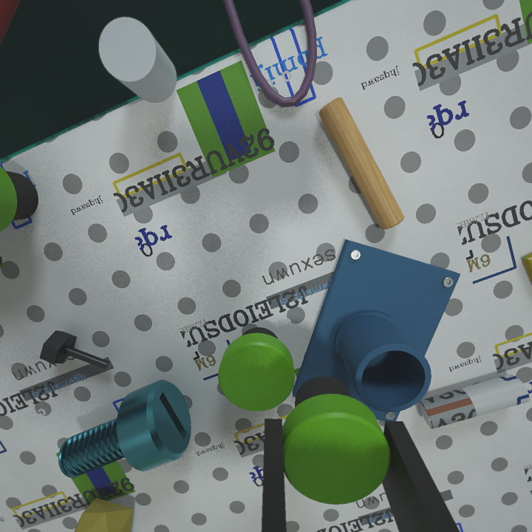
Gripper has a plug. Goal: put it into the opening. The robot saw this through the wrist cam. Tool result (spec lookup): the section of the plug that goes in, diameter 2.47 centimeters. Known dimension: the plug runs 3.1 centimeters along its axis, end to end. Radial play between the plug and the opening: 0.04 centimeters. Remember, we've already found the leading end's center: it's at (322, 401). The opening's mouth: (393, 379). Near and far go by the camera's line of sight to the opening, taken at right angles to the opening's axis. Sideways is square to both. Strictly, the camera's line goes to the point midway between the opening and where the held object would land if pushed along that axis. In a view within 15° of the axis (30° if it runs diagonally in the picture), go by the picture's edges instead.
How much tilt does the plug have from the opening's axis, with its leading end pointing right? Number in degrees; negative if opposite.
1
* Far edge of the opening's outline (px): (404, 404)
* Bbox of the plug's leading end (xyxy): [295, 376, 350, 425]
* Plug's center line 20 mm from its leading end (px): (330, 437)
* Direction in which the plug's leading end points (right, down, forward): [0.04, -0.21, 0.98]
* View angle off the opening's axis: 37°
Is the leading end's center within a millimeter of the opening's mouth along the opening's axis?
Yes
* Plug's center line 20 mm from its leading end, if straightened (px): (332, 437)
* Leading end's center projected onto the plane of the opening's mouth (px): (322, 400)
